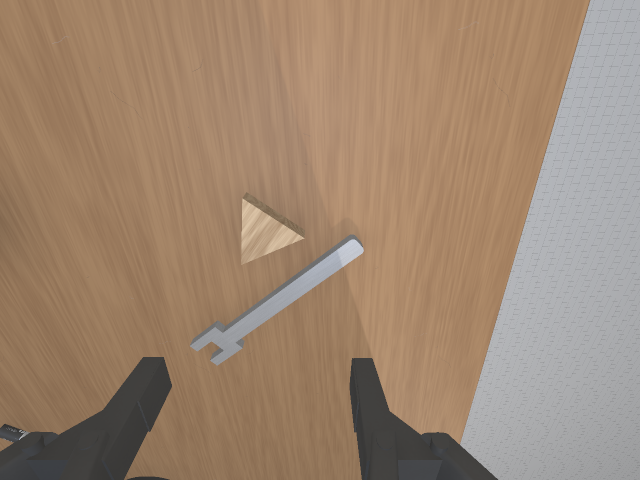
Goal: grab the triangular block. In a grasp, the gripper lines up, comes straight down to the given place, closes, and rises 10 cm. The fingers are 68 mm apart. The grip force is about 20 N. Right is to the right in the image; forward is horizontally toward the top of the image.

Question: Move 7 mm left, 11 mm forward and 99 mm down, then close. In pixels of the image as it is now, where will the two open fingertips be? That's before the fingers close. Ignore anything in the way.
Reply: [219, 232] and [325, 233]

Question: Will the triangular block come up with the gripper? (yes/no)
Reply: yes
